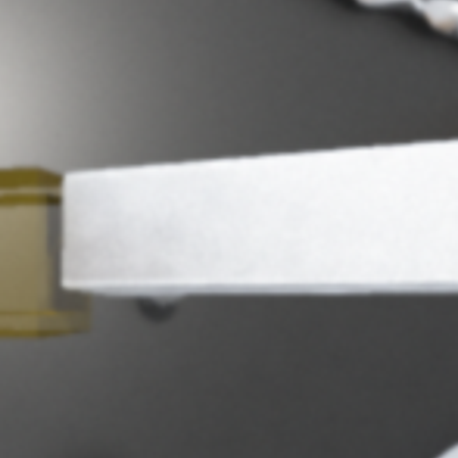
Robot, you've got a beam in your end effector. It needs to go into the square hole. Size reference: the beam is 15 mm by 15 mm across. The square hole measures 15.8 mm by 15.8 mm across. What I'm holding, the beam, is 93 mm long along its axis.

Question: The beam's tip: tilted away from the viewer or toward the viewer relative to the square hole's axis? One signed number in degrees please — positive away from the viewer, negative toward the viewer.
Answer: 8

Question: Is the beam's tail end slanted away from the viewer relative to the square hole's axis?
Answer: No

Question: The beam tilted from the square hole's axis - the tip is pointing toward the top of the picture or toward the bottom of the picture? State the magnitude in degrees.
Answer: Down, 1°
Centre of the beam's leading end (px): [89, 236]
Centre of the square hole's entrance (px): [67, 255]
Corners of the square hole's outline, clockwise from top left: [46, 192], [86, 204], [86, 311], [46, 314]
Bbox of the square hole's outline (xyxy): [46, 192, 86, 314]
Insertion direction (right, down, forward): [-0.95, 0.00, 0.31]
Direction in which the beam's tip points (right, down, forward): [-0.89, 0.01, 0.45]
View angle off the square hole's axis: 70°
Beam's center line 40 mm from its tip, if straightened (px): [401, 230]
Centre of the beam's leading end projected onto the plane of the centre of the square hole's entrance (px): [67, 237]
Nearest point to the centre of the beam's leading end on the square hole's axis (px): [90, 255]
